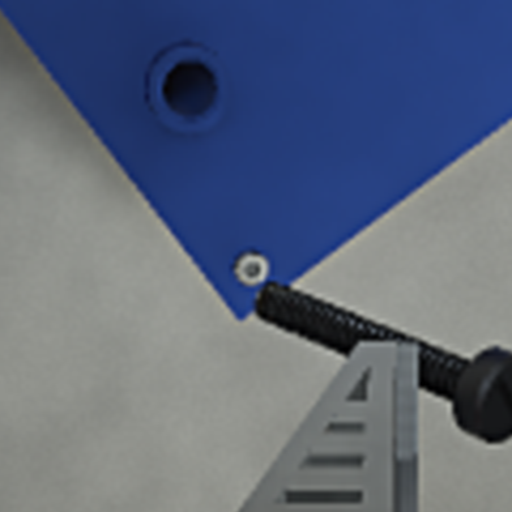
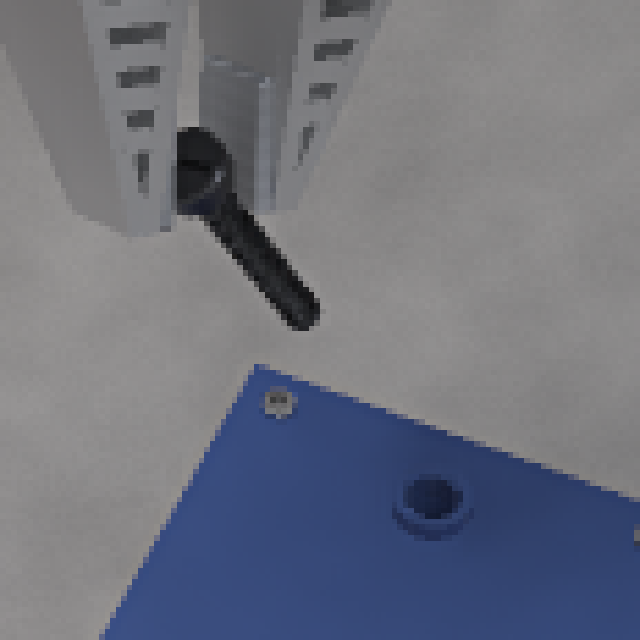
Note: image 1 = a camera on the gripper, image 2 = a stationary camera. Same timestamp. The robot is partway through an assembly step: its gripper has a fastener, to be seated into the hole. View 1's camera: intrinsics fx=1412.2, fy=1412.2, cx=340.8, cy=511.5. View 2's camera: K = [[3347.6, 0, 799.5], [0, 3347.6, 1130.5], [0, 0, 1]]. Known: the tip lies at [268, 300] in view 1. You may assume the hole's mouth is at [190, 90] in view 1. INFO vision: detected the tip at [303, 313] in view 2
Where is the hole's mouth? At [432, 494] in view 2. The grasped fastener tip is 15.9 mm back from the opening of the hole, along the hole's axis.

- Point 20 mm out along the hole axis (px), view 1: [227, 131]
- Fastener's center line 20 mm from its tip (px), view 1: [385, 349]
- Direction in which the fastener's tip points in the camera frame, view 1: [-0.67, -0.36, 0.65]
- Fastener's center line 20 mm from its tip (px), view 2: [243, 238]
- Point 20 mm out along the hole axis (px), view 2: [438, 389]
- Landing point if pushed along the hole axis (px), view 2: [302, 399]
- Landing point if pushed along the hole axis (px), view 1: [237, 257]
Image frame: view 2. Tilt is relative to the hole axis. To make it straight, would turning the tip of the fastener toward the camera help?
Yes
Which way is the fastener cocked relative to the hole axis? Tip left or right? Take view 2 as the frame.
Right
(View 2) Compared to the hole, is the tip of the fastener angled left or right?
Right.
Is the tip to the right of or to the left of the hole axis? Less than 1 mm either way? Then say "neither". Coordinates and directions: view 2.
Left
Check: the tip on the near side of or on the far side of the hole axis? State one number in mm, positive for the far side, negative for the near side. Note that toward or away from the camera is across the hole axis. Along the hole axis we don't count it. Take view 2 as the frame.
14
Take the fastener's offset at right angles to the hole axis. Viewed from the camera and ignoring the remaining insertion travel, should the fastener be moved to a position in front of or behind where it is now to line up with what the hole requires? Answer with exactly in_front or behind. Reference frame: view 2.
in_front
